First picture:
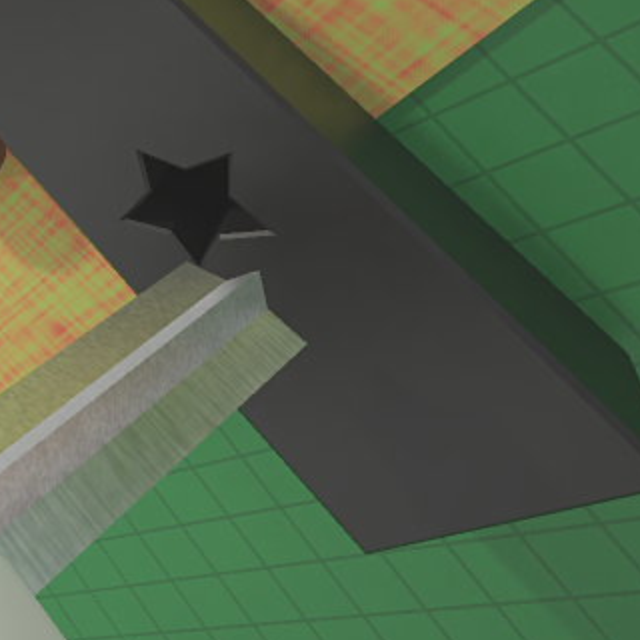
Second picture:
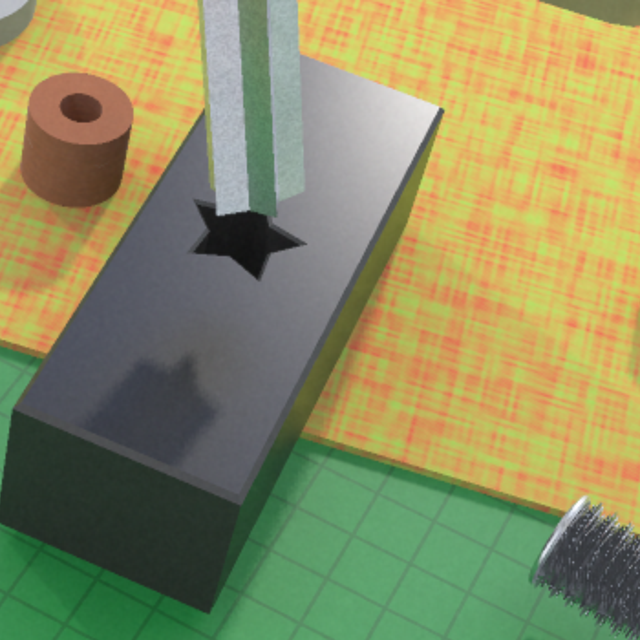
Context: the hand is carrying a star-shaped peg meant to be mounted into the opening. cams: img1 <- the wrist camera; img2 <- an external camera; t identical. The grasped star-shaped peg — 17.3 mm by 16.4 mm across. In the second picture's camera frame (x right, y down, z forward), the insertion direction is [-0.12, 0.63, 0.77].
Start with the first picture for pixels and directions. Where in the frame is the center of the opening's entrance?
(189, 206)
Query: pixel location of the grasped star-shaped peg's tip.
(236, 313)
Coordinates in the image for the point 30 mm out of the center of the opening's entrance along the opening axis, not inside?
(149, 286)
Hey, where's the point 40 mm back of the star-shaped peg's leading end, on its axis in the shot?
(60, 456)
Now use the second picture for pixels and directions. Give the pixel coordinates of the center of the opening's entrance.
(242, 233)
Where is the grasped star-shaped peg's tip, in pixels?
(254, 196)
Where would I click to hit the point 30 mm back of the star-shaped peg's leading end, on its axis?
(246, 41)
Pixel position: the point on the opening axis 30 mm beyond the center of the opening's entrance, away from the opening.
(272, 115)
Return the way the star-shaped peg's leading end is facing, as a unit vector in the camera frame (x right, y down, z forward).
[0.09, 0.82, 0.56]
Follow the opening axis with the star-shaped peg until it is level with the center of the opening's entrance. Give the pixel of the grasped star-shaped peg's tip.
(234, 276)
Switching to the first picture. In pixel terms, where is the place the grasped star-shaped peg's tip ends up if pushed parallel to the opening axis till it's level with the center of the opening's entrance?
(254, 253)
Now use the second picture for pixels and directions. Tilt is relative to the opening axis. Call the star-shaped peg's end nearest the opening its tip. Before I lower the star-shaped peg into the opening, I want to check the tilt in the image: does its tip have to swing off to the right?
No
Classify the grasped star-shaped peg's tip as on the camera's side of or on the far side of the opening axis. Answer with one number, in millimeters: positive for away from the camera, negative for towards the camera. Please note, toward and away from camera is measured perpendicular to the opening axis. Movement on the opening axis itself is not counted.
-11
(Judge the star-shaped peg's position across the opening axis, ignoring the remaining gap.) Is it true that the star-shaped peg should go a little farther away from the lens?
Yes
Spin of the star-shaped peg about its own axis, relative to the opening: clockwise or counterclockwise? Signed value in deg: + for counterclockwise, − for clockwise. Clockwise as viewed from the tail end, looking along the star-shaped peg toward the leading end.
10
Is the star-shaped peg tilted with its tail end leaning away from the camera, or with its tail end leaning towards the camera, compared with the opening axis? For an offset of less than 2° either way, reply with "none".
away
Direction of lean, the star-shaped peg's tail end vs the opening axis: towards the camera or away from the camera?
away
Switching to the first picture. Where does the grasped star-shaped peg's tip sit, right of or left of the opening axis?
right
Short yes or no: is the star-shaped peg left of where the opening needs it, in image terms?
No
